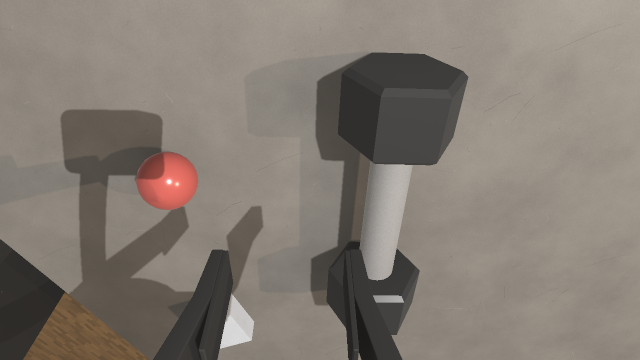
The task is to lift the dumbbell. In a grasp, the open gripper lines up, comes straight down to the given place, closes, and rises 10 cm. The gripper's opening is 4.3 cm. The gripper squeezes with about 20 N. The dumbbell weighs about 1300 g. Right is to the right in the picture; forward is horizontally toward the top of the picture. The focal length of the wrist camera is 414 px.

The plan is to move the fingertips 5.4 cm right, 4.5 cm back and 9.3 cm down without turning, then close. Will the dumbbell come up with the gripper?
Yes

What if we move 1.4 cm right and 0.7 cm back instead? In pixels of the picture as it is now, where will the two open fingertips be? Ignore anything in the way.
(267, 279) and (377, 279)
